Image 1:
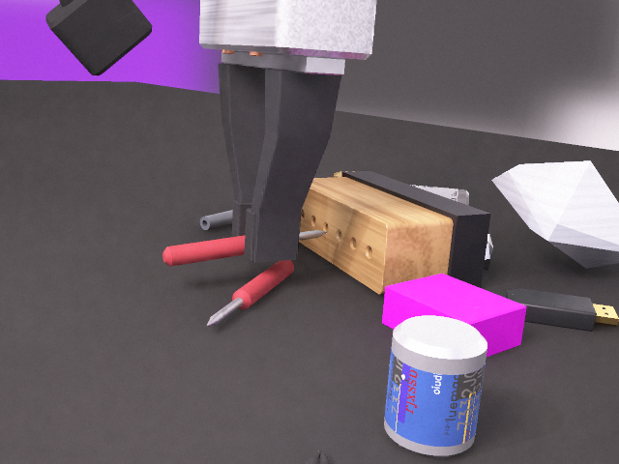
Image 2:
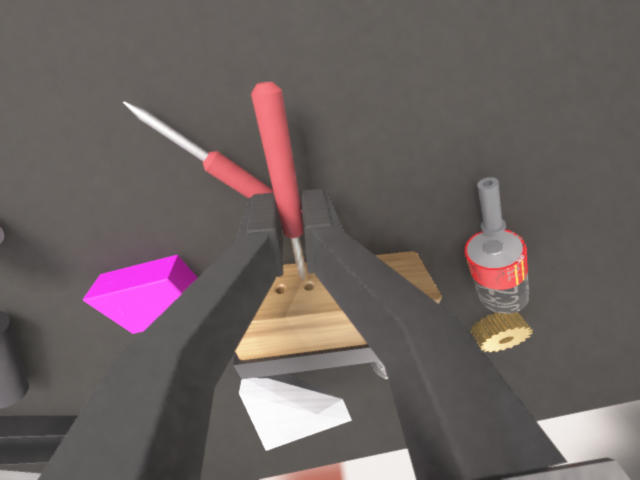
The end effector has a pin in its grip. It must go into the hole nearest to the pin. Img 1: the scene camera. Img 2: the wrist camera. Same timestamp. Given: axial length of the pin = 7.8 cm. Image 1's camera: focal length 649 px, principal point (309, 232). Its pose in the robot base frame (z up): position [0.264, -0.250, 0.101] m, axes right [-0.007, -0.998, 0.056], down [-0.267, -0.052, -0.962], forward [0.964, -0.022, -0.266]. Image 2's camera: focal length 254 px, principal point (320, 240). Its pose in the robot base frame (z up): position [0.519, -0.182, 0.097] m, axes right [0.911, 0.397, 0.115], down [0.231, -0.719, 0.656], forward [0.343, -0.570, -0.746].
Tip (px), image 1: (327, 232)
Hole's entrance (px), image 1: (339, 235)
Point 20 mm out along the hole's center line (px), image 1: (301, 238)
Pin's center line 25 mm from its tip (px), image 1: (279, 239)
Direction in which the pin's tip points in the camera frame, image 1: [0.87, -0.13, 0.47]
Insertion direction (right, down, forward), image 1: [0.90, -0.07, 0.43]
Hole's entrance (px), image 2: (309, 285)
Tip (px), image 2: (303, 280)
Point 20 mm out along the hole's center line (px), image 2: (306, 256)
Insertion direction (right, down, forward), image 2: [0.03, 0.75, 0.66]
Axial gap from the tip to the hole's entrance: 7.7 mm
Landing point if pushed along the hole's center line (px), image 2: (304, 290)
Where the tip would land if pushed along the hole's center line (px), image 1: (341, 231)
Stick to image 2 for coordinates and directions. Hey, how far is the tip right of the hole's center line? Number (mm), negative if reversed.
-2.3
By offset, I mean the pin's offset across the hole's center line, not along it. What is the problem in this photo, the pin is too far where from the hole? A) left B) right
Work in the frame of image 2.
A
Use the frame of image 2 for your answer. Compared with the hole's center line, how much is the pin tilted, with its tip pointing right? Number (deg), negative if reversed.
3
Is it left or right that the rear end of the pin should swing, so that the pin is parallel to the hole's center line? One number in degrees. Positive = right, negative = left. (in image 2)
3
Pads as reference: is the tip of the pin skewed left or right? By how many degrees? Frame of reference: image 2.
4 degrees right
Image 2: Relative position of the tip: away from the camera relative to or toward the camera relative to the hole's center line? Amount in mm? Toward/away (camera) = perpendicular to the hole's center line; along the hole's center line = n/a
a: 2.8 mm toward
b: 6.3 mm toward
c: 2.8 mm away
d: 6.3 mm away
a
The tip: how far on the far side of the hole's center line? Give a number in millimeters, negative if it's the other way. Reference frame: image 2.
-2.8
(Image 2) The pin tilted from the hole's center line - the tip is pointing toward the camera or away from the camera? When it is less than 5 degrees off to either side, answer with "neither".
neither
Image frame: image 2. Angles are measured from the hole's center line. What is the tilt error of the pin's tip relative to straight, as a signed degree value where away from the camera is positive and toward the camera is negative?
-3°
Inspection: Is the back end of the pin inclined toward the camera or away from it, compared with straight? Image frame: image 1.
The back end is inclined 2° toward the camera.
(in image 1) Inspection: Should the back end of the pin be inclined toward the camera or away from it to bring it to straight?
The back end should be inclined 2° away from the camera.
